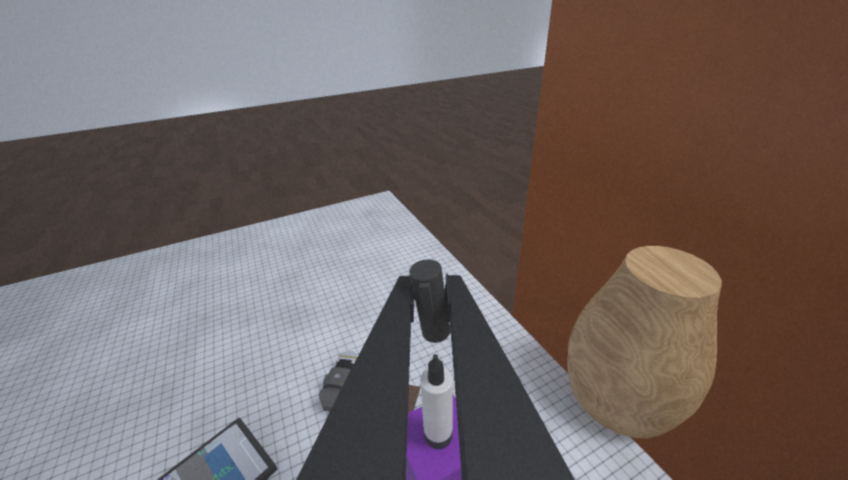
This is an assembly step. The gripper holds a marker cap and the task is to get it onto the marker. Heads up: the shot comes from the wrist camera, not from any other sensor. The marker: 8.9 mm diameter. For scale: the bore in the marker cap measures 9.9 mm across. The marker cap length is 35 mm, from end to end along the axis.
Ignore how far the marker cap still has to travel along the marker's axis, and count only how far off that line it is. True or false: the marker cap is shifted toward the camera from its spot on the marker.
True

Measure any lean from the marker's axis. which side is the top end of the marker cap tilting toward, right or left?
left

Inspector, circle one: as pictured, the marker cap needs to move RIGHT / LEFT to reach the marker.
Left

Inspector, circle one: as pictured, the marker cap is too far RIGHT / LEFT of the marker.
Right
